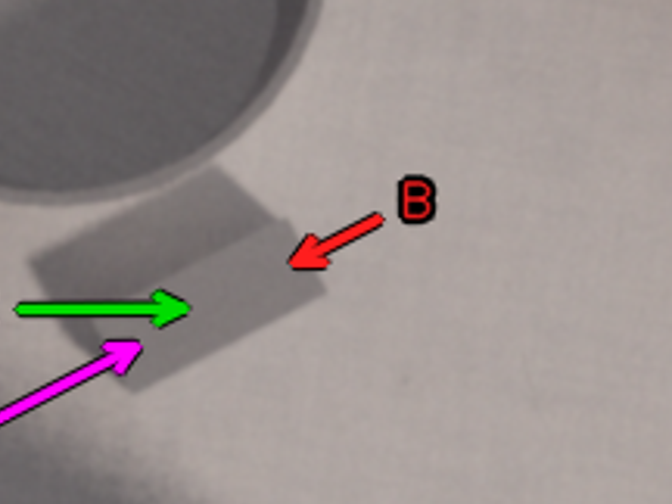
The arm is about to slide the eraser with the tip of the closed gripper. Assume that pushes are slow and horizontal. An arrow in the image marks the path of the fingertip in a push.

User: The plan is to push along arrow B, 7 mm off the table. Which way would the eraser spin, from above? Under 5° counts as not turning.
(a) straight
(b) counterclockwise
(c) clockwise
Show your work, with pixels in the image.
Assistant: The push goes from (378, 219) to (295, 262).
In the image, it goes mostly left.
The center of mass is at (210, 307).
The push's line passes through the center of mass.
Pushing left, through the center of mass, slides it with almost no turn.
Answer: a
